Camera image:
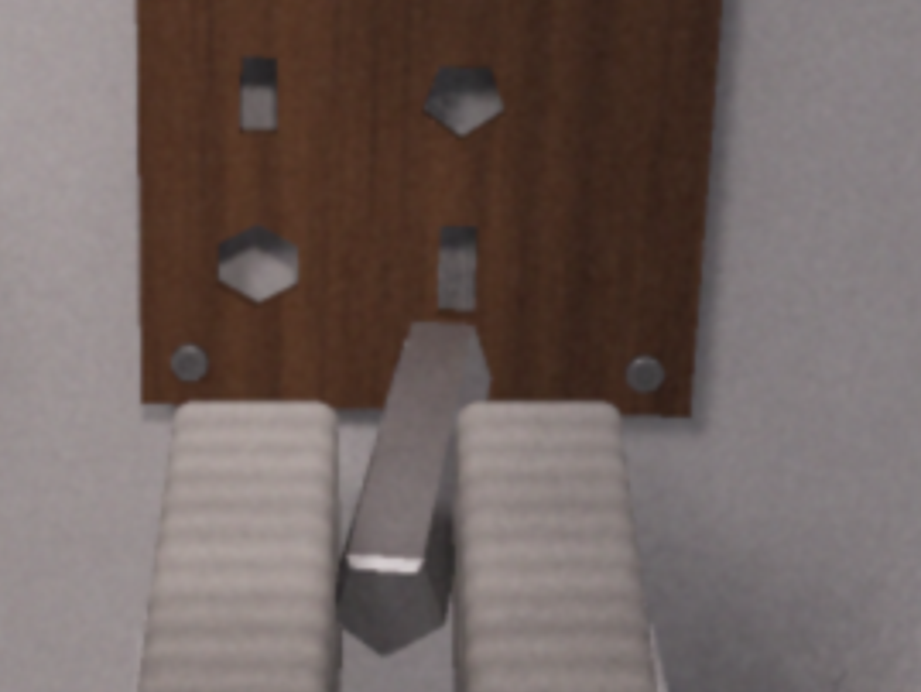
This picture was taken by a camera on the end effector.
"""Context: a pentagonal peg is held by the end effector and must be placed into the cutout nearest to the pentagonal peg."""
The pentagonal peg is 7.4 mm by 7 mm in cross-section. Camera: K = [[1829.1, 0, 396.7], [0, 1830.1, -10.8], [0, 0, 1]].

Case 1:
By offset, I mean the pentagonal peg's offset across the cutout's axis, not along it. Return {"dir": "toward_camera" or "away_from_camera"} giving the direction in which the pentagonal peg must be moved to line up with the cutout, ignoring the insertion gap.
{"dir": "toward_camera"}

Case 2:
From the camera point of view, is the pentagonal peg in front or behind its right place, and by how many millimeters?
Behind, 2 mm

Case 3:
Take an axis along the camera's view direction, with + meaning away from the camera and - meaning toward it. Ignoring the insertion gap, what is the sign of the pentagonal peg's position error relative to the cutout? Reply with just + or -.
+

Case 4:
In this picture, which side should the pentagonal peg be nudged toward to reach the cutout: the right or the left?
It should be nudged toward the right.

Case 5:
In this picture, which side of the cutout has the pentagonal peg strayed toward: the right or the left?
It has strayed toward the left.

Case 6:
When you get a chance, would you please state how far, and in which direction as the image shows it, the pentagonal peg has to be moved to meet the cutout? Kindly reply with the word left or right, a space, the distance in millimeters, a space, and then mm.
right 4 mm

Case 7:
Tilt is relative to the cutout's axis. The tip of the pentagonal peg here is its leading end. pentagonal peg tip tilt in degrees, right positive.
8

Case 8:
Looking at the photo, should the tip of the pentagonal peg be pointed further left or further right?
It should be pointed further left.
